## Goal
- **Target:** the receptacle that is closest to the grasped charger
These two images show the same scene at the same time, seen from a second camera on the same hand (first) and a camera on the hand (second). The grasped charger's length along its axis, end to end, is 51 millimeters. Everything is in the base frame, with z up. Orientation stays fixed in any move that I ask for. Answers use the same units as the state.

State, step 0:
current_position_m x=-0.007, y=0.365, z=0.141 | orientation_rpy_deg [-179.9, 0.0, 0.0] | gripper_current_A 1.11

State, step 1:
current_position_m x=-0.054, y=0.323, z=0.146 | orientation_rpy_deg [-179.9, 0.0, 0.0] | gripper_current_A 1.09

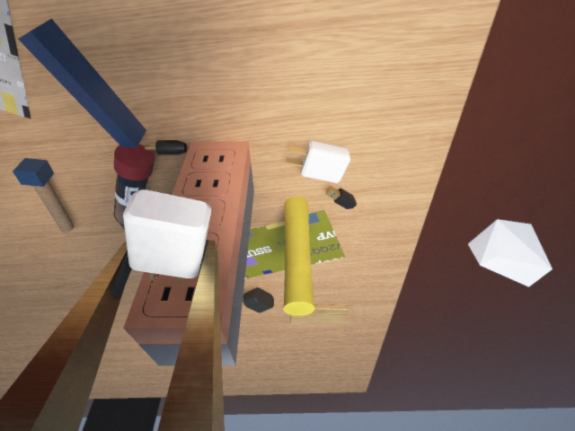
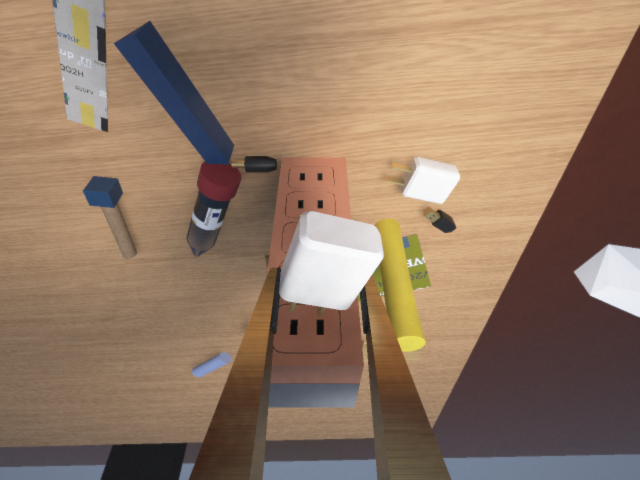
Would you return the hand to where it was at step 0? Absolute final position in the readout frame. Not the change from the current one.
x=-0.007, y=0.365, z=0.141
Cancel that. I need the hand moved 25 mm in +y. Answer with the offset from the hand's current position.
x=0.000, y=0.025, z=0.000
